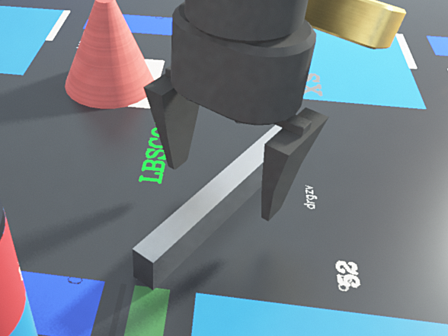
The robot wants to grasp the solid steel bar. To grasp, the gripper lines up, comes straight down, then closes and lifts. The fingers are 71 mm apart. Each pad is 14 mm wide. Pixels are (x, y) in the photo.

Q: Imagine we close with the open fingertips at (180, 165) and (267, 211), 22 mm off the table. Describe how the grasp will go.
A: It's held firmly, and lifts cleanly.
